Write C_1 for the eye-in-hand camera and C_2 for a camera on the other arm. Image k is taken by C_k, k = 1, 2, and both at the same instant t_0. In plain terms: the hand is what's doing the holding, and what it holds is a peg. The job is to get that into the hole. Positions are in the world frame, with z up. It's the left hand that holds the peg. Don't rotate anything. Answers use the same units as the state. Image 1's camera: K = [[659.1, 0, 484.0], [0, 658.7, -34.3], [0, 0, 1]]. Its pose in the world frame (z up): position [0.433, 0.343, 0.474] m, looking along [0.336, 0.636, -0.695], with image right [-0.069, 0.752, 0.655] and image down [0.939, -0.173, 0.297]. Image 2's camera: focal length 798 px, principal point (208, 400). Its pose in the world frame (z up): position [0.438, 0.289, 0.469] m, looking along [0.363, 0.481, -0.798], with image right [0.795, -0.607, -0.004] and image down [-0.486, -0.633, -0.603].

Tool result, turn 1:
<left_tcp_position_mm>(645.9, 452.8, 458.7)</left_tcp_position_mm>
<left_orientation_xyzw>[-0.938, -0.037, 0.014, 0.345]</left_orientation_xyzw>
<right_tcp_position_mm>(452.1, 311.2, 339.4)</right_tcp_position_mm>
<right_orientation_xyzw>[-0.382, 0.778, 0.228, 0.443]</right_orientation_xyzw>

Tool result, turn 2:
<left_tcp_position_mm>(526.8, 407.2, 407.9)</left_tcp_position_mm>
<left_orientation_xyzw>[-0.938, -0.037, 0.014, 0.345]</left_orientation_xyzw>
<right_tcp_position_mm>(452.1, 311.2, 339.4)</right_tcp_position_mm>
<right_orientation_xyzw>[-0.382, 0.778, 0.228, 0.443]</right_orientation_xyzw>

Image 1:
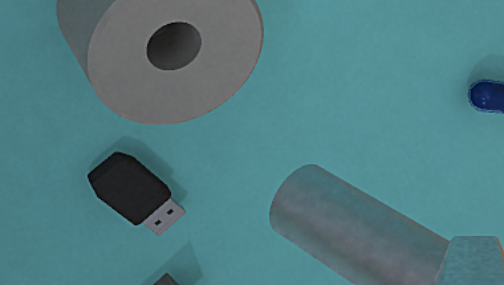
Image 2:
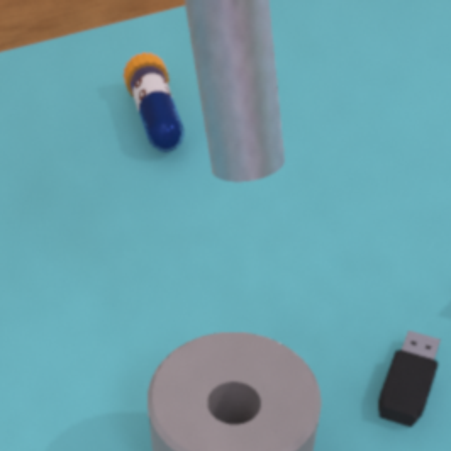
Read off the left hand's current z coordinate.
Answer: 407.9
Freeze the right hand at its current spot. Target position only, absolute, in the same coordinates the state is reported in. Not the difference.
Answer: (452.1, 311.2, 339.4)
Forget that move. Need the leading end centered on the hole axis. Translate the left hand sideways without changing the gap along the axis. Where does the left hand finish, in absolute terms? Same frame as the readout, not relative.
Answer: (526.2, 408.1, 407.9)
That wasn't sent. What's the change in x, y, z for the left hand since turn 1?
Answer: (-119.1, -45.6, -50.8)
